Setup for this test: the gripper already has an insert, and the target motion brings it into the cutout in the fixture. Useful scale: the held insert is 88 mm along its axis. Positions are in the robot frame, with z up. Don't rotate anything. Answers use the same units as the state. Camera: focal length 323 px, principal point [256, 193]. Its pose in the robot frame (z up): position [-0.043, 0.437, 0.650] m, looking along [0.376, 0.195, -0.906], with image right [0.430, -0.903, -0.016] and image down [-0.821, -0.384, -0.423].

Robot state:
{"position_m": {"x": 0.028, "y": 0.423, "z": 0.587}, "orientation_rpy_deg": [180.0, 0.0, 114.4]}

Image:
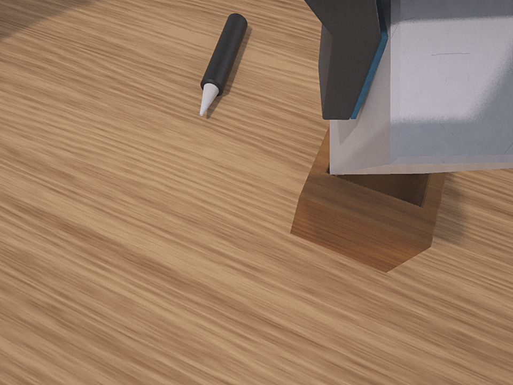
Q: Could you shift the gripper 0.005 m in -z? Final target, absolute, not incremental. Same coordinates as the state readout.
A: {"x": 0.028, "y": 0.423, "z": 0.582}

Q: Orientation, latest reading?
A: [180.0, 0.0, 114.4]
